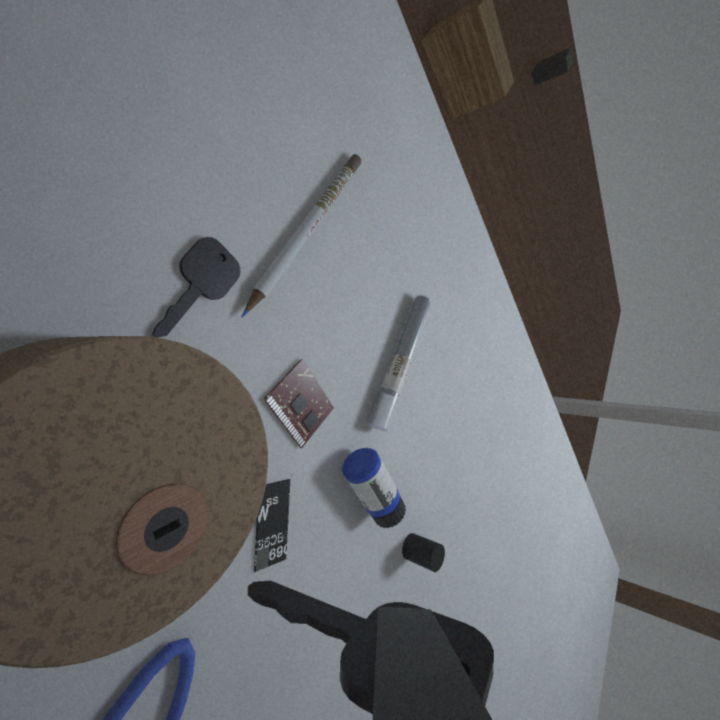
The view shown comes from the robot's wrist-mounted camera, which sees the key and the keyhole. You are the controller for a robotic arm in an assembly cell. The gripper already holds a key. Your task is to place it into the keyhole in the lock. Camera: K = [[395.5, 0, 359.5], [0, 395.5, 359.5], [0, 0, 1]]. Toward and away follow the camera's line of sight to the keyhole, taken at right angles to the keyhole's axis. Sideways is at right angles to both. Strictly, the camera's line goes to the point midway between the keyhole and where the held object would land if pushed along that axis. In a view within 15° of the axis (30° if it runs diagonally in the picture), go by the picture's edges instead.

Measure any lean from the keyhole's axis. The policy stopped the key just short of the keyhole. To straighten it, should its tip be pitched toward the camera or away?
Its tip should be pitched away from the camera.
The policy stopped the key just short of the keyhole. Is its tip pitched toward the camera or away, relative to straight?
Its tip is pitched toward the camera.
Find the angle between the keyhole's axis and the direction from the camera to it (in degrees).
31°
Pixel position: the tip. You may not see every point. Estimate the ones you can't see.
x=250, y=588
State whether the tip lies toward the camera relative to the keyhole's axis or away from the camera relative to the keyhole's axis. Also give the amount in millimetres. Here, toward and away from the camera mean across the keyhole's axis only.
away, 2.9 mm
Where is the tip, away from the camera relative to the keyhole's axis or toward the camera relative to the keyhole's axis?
away
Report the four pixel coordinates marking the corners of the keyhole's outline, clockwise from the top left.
x=152, y=531, x=178, y=518, x=180, y=526, x=155, y=540
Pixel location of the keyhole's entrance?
x=167, y=529
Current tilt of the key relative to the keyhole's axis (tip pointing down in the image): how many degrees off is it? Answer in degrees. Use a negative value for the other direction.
+10
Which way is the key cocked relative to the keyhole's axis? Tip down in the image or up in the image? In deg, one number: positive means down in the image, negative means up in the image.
+10
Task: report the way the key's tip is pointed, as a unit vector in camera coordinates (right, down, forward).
[-0.88, -0.04, 0.48]
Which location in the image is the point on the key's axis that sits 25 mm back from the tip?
x=341, y=627
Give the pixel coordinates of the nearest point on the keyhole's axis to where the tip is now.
x=240, y=586
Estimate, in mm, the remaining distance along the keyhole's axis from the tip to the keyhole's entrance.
40.8 mm
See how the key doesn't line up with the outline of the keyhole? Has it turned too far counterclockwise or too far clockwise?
clockwise
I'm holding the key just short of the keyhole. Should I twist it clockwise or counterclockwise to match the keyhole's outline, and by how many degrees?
Counterclockwise, 14 degrees.
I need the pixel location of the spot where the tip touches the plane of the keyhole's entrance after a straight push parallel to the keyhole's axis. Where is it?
x=176, y=531
